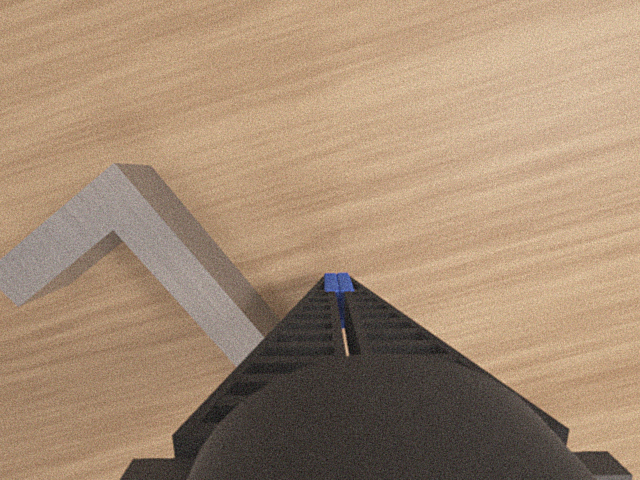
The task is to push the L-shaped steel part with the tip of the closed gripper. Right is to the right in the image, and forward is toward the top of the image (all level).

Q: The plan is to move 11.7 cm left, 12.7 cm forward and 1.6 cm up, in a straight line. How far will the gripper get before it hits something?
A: All the way

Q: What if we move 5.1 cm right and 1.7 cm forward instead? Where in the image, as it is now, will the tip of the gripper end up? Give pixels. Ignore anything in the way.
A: (428, 259)

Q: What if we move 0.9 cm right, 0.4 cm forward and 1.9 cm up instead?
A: (356, 295)

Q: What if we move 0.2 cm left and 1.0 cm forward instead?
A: (332, 272)
